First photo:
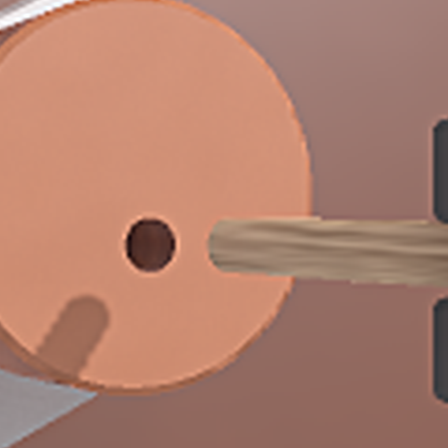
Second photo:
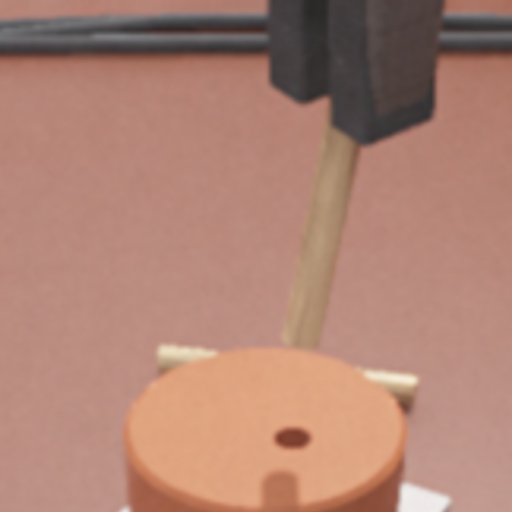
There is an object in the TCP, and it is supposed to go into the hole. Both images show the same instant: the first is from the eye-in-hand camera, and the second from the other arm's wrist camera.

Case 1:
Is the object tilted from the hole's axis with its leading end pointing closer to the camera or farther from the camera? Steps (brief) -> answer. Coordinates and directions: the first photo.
If it were straight, the object would be seen about 28° from end-on
It's seen about 38° from end-on
Its tail end leans 38 - 28 = 10° farther from the camera, so its leading end points closer to the camera
Final answer: closer

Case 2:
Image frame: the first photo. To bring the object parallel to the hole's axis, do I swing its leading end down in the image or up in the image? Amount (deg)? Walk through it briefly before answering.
Leading end at (229, 245)
20 mm back along its center line: (358, 250)
If it were straight, that would be at (329, 245)
The difference has a component of 5.4 px down in the image
At about 10.35 px/mm, that's 5.4 / 10.35 = 0.5 mm
Its tail end leans asin(0.5 / 20) = 1° that way, so its leading end points up in the image
Final answer: 1° down
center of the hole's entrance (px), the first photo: (150, 245)
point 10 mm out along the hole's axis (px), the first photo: (188, 245)
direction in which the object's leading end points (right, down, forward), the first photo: [-0.45, -0.04, 0.89]
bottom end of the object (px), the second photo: (301, 340)
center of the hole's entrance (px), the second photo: (292, 438)
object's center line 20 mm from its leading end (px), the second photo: (325, 219)
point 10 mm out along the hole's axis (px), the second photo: (294, 386)
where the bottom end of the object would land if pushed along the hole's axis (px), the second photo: (297, 436)
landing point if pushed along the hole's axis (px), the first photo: (157, 245)
